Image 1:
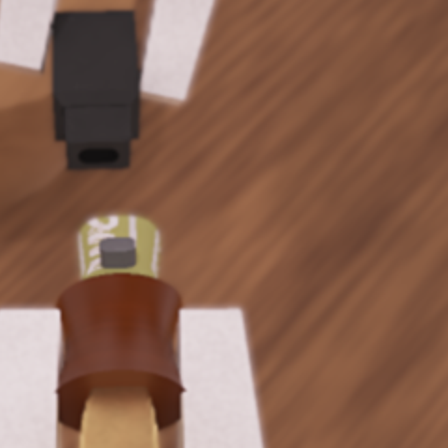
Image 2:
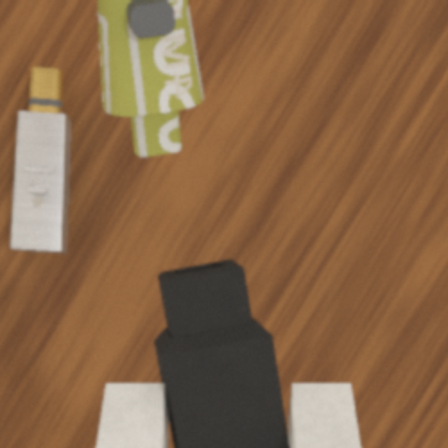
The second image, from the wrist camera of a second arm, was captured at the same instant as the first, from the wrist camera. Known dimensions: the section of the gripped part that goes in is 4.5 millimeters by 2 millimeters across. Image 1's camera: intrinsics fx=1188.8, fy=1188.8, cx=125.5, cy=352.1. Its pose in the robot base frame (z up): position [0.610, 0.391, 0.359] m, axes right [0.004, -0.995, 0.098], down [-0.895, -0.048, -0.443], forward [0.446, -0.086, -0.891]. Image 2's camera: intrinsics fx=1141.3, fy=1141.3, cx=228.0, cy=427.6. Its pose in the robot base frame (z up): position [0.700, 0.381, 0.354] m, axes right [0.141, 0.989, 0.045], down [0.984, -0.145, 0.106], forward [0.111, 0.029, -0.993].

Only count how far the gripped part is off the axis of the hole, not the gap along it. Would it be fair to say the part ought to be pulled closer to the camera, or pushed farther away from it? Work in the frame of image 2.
pushed
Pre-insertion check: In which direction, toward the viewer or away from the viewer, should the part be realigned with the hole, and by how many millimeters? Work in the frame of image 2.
Away from the viewer, 0.8 mm
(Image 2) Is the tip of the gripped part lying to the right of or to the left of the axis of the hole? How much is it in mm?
left, 1.9 mm
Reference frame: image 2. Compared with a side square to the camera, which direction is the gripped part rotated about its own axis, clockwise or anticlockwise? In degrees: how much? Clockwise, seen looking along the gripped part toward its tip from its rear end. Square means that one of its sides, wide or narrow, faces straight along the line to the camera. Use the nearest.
anticlockwise, 8.0 degrees
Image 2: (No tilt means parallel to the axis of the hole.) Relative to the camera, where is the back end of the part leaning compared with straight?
Toward the camera
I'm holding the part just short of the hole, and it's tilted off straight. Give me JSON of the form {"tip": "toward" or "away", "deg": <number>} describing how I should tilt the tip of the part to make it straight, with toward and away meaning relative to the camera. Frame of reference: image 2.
{"tip": "toward", "deg": 17.1}
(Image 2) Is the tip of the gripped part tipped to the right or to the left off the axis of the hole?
left
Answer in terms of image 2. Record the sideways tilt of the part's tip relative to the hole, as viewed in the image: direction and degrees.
Left, 3.9°
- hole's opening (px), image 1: (98, 156)
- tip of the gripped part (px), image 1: (119, 223)
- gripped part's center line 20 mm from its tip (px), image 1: (119, 321)
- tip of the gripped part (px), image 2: (158, 151)
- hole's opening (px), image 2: (199, 268)
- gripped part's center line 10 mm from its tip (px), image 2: (147, 44)
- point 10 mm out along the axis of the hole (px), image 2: (181, 166)
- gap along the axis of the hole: 11.8 mm
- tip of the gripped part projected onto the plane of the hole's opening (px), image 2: (180, 272)
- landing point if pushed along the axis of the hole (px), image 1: (115, 152)
